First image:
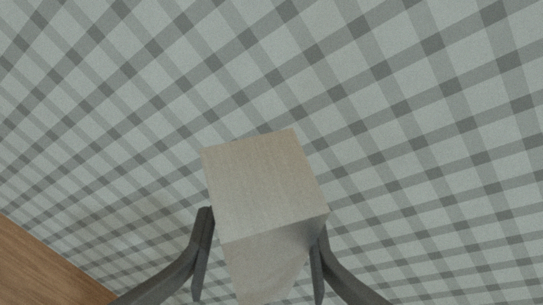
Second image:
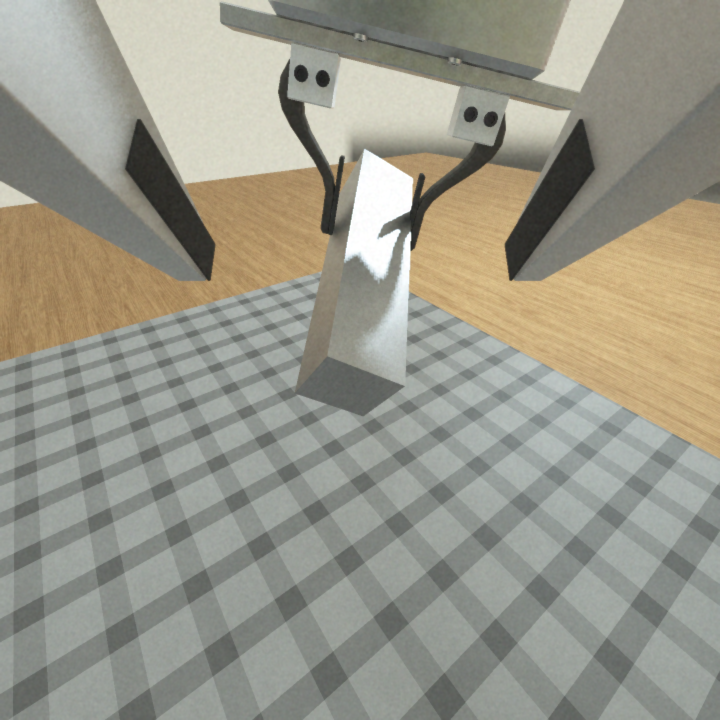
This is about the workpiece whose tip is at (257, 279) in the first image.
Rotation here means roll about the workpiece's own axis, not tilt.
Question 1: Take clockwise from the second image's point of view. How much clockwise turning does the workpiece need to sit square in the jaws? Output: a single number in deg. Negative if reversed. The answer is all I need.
-19
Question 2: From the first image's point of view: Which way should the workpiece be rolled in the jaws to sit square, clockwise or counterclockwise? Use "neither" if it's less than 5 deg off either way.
Clockwise
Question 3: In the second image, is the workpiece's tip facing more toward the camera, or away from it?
Toward
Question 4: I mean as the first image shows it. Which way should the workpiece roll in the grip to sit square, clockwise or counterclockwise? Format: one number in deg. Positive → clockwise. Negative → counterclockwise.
19
